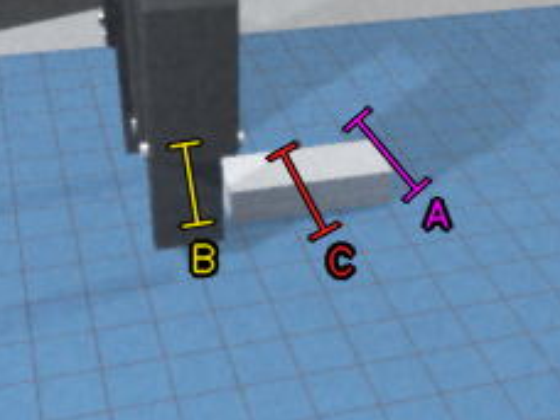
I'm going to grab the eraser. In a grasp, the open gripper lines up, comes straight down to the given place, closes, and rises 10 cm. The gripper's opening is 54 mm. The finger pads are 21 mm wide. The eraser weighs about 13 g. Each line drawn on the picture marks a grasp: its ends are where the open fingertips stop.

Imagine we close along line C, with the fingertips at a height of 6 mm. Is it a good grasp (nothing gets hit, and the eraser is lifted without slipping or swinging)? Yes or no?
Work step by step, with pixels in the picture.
Open fingertips: (282, 151) and (324, 231)
Way in: clear.
The fingers overlap it by 7 mm from their tips.
Width at the pads: 22 mm
Once gripped, the pads press on it head-on.
Weight: about 13 g
Center of mass: (304, 180), 2 mm horizontally from the middle of where it's gripped
The pads can hold that.
Answer: Yes
